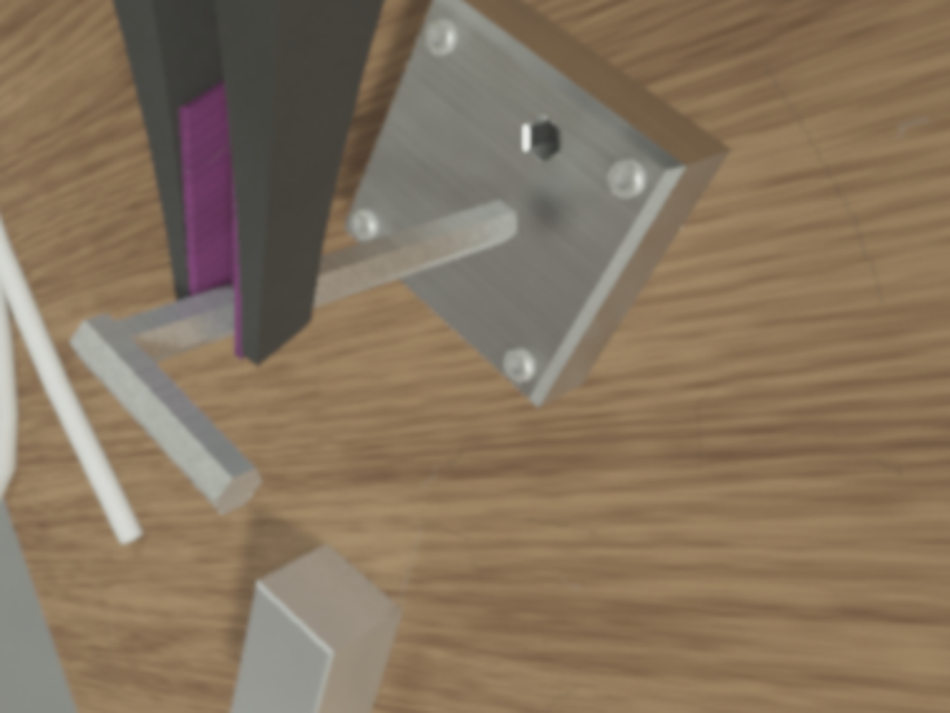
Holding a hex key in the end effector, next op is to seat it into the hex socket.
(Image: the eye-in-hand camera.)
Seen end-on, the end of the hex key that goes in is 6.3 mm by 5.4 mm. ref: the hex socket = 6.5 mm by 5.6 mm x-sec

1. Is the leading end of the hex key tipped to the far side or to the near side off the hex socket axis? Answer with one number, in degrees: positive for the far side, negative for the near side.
-1

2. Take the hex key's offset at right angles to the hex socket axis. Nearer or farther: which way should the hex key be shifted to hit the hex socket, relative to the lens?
Nearer

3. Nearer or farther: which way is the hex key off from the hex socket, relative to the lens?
Farther

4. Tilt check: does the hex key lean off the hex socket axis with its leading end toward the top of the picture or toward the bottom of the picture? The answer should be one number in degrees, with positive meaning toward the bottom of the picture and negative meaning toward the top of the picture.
1

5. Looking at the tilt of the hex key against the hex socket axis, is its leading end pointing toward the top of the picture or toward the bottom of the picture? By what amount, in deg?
down, 1°

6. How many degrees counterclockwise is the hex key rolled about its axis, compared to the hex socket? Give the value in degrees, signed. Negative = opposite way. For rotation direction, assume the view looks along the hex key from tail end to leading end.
4

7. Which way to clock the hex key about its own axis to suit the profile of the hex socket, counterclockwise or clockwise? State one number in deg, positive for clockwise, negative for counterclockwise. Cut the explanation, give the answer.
4
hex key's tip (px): (502, 220)
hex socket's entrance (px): (542, 139)
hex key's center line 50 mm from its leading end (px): (239, 307)
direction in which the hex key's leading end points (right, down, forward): [0.77, -0.28, 0.57]
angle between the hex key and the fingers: 73°
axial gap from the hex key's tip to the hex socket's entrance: 5.5 mm
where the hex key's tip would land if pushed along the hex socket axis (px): (525, 212)
